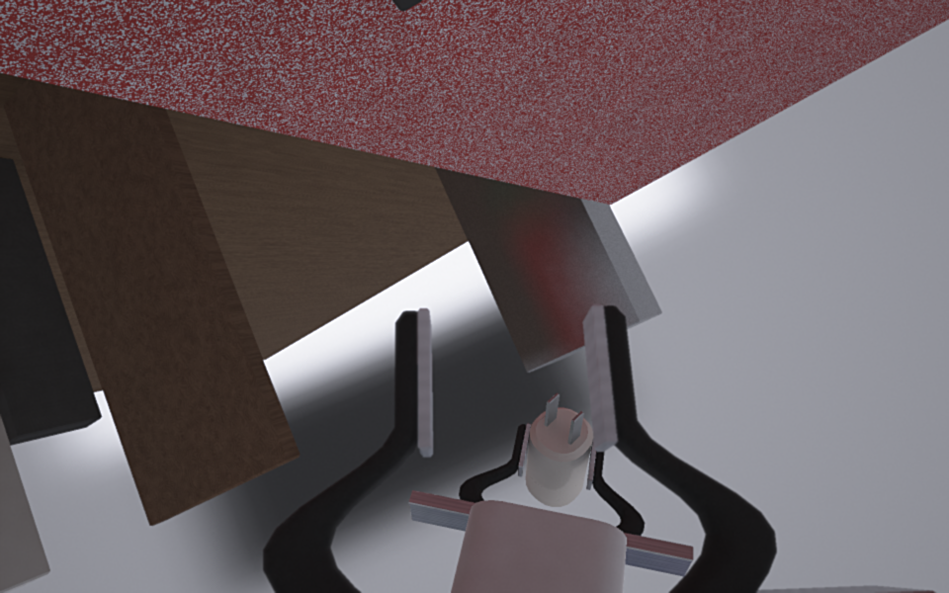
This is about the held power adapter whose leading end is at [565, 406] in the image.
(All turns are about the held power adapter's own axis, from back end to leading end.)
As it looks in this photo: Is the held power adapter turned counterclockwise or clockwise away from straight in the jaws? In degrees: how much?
32° clockwise
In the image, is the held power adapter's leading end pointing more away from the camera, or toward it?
Toward
